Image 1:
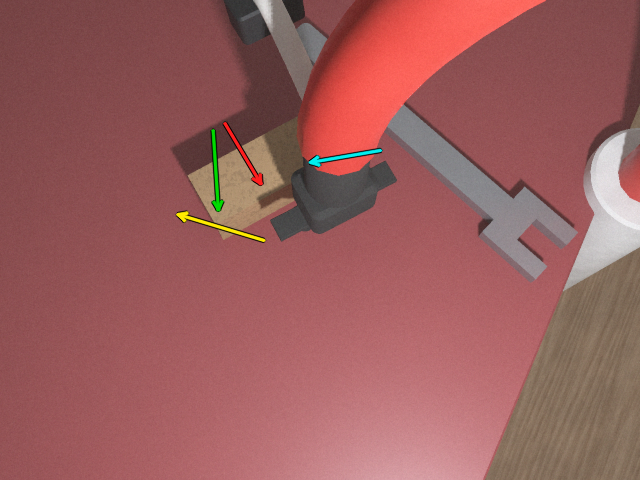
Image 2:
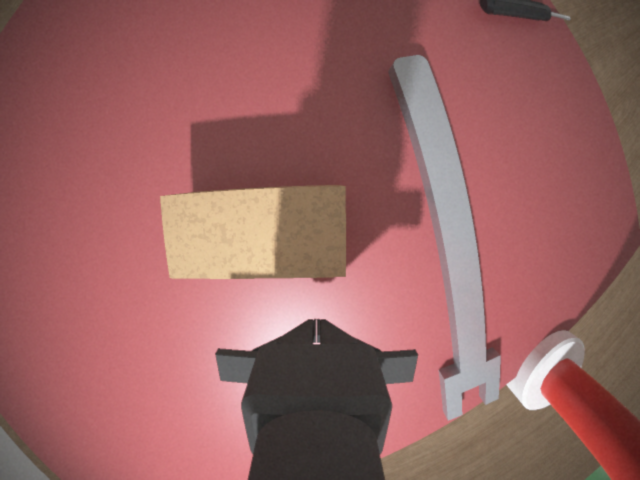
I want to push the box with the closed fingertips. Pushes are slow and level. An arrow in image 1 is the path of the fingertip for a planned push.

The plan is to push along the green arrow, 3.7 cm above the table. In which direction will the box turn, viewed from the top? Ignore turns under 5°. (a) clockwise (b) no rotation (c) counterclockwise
c
